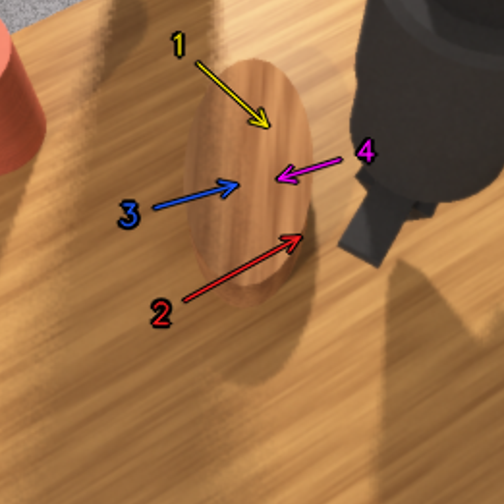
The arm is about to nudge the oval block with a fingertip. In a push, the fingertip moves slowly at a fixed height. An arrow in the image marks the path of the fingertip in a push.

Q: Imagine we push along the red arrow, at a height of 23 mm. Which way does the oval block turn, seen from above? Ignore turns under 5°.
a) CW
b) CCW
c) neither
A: b
